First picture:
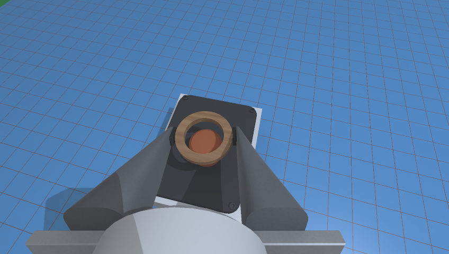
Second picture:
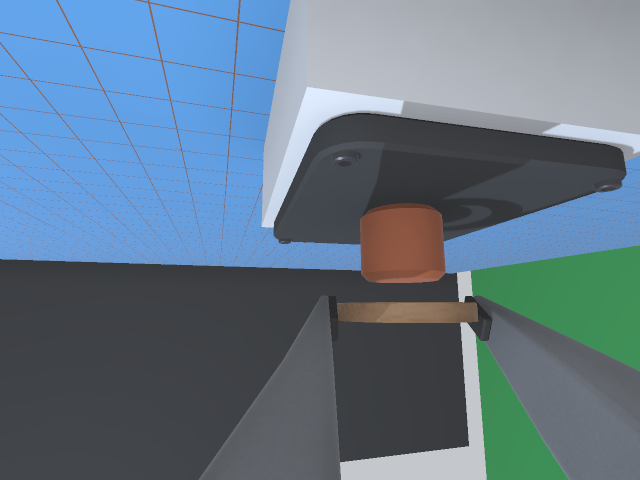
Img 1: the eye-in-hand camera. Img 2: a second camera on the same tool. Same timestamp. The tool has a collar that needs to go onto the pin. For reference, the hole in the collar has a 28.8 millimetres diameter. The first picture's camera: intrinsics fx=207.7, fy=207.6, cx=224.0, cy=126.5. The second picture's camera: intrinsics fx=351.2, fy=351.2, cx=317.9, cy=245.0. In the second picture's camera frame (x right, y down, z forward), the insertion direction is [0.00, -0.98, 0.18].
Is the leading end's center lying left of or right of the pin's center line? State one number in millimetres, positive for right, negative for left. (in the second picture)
0.0
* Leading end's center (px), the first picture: (204, 138)
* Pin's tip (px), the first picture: (205, 142)
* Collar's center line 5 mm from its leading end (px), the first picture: (203, 135)
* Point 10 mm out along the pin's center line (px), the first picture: (204, 136)
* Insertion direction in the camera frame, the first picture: [0.00, 0.50, 0.87]
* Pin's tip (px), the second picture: (402, 280)
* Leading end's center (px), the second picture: (403, 303)
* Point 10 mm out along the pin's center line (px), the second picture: (404, 313)
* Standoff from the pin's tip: 6.9 mm
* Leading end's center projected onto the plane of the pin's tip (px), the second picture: (402, 280)
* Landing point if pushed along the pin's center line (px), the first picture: (205, 142)
